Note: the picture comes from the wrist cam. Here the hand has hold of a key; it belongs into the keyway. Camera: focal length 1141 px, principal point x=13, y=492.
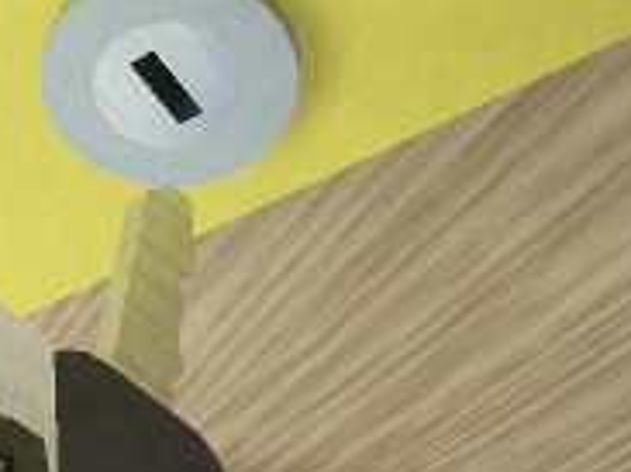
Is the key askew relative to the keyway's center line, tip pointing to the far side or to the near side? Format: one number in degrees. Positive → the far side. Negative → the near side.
-2.1
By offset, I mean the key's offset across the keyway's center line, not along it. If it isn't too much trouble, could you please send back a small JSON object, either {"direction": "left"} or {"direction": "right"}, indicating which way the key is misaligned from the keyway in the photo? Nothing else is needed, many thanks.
{"direction": "right"}
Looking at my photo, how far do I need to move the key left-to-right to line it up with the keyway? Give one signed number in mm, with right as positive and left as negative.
-1.8 mm
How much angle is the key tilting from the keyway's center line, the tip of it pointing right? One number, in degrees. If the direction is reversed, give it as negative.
2.3
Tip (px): x=172, y=198
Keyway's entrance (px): x=166, y=88
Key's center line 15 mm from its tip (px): x=147, y=333
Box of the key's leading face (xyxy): [153, 184, 191, 212]
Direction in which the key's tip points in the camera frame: [0.20, -0.85, 0.49]
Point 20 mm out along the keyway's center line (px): x=144, y=242
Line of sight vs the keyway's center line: 37.7°
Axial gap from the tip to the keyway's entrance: 13.9 mm
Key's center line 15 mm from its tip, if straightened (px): x=155, y=329
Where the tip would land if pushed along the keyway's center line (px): x=185, y=94
